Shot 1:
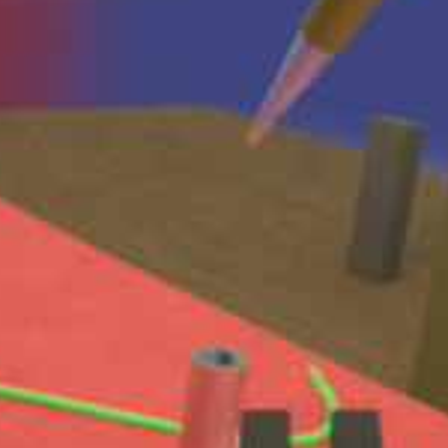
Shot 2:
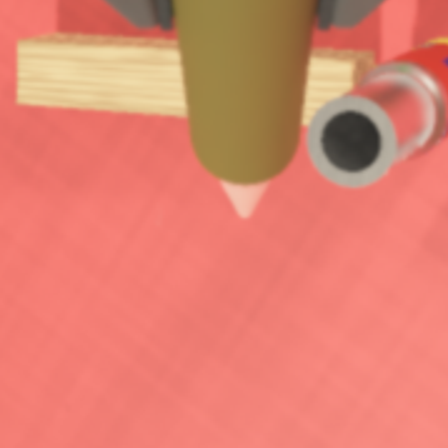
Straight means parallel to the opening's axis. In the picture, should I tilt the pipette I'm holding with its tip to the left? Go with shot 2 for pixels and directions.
No
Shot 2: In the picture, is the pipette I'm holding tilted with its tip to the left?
Yes
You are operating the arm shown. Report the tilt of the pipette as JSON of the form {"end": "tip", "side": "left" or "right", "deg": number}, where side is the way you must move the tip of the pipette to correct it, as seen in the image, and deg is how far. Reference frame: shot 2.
{"end": "tip", "side": "right", "deg": 16}
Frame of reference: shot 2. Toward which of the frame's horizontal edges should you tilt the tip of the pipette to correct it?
Toward the top edge
